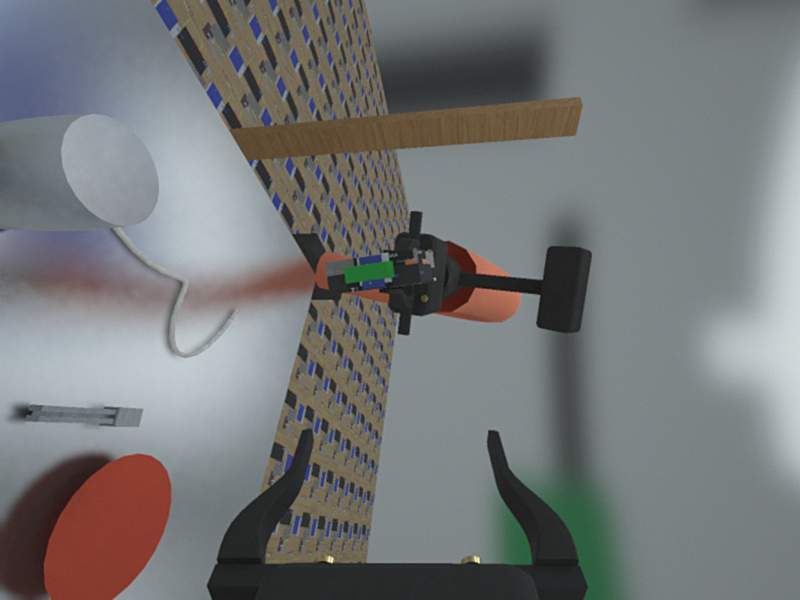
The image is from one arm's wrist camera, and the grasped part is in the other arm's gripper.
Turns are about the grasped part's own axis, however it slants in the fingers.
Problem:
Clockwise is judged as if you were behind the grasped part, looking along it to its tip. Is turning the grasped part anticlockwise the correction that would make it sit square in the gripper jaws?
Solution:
Yes
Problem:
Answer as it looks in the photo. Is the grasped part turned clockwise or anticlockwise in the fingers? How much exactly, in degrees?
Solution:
13 deg anticlockwise
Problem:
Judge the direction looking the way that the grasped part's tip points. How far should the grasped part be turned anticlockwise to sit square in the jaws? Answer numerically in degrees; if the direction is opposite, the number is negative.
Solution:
13
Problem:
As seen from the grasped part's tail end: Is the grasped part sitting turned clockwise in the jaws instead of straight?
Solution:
Yes
